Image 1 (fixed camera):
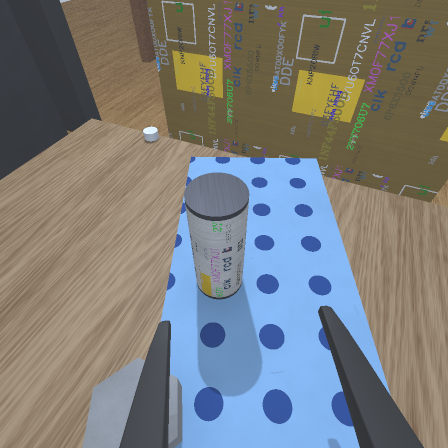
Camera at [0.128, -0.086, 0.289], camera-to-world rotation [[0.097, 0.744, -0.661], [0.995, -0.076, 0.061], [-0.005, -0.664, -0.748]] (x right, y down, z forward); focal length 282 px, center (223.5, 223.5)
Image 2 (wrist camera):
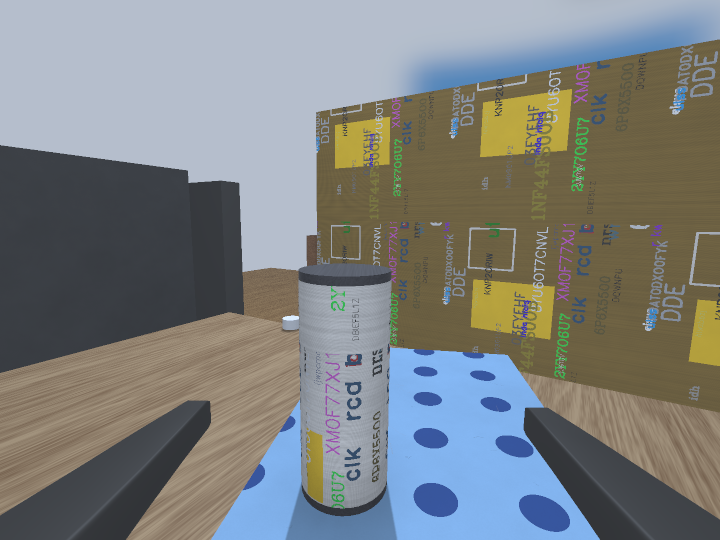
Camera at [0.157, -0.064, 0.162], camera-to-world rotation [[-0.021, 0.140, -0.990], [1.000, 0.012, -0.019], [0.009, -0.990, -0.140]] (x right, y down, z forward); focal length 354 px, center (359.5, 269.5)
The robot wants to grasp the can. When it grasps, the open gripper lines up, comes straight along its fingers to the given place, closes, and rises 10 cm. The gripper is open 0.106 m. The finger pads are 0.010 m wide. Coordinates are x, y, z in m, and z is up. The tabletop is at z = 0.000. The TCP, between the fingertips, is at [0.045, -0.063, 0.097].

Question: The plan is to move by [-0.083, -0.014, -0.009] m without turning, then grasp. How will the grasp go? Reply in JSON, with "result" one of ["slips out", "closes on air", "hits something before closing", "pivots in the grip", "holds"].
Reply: {"result": "holds"}

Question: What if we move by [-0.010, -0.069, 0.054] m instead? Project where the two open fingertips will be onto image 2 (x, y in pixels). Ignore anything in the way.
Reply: [21, 248] and [322, 251]

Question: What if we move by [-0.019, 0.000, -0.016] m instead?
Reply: [233, 423] and [499, 429]

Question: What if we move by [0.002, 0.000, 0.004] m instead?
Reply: [207, 403] and [527, 409]

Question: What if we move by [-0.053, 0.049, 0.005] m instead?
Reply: [357, 346] and [578, 350]

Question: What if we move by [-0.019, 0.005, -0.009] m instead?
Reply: [245, 407] and [513, 413]

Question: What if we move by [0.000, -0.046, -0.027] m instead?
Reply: [84, 480] and [383, 488]

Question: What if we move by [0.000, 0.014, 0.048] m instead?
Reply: [247, 273] and [580, 277]
